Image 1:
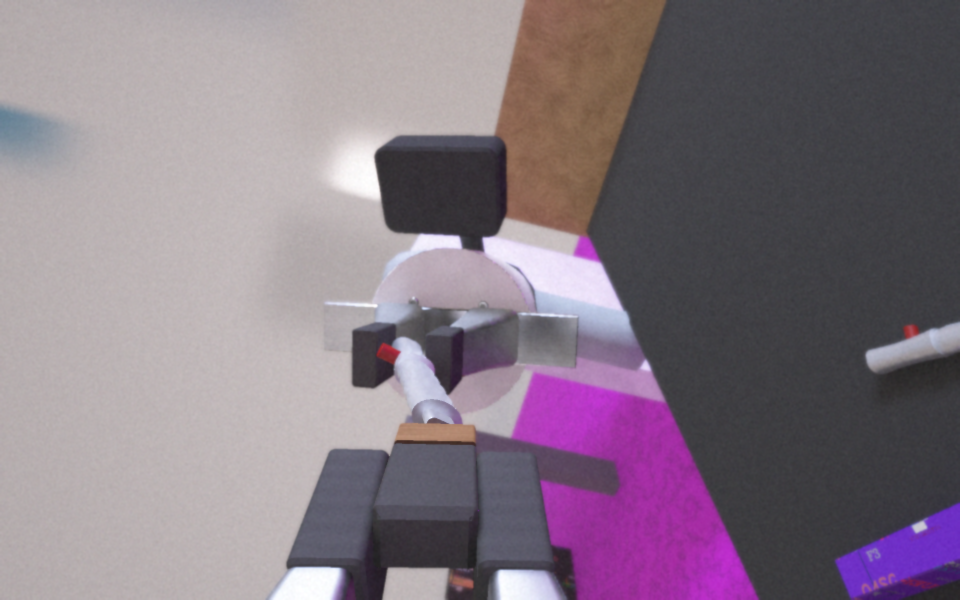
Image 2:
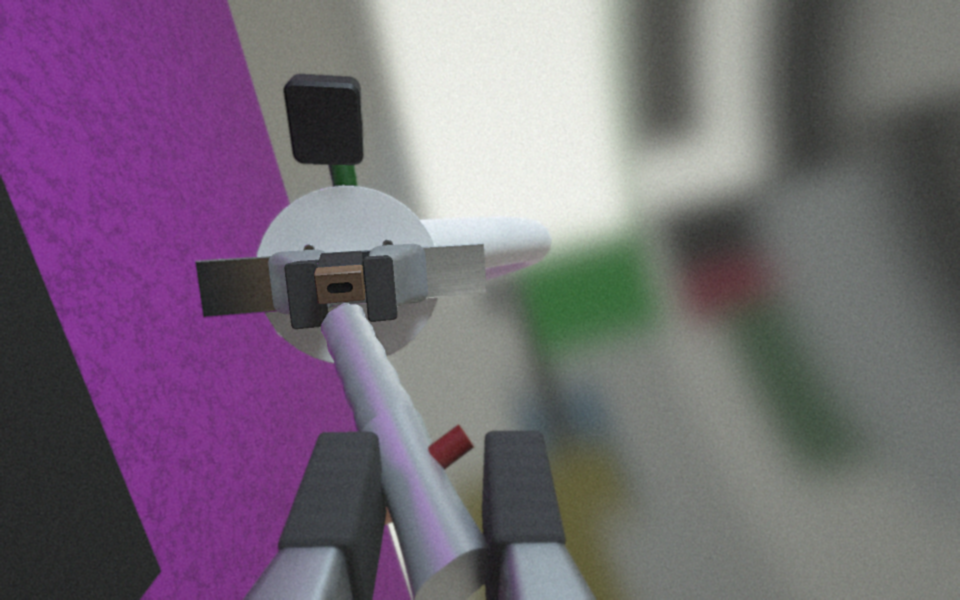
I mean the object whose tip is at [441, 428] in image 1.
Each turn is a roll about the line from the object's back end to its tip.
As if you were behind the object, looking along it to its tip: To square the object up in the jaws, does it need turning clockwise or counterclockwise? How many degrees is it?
26° clockwise
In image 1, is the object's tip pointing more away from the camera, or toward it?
toward
